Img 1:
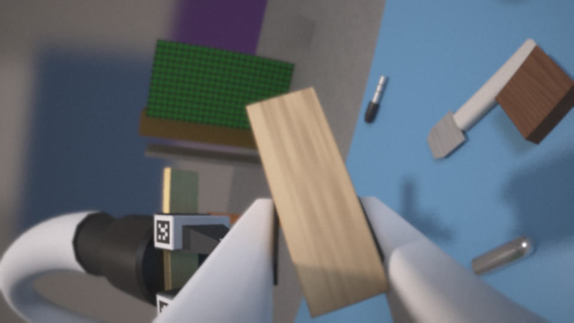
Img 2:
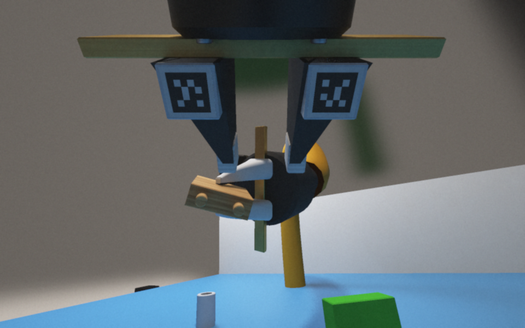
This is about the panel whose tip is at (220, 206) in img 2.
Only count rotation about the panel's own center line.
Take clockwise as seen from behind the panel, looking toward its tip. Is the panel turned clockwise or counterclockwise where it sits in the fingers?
counterclockwise
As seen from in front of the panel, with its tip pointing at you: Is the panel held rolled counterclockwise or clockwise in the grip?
clockwise
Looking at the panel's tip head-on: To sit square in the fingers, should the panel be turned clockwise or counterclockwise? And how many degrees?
counterclockwise, 16°
